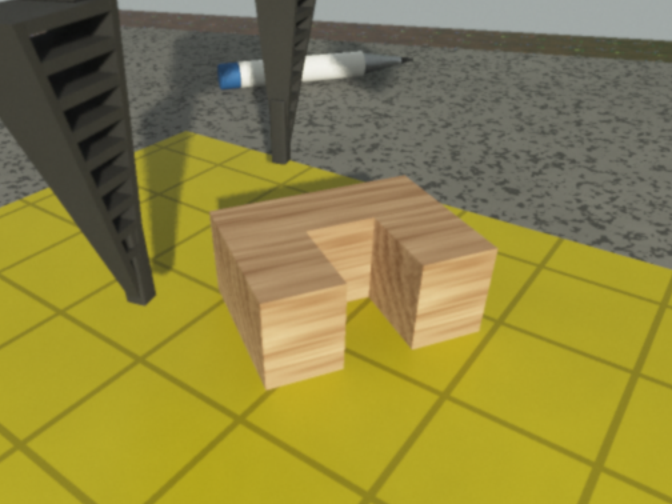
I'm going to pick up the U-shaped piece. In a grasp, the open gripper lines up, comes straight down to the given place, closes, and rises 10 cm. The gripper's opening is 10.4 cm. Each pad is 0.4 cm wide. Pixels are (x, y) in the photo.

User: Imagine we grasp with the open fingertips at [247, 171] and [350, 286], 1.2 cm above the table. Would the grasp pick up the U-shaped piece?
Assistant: Yes
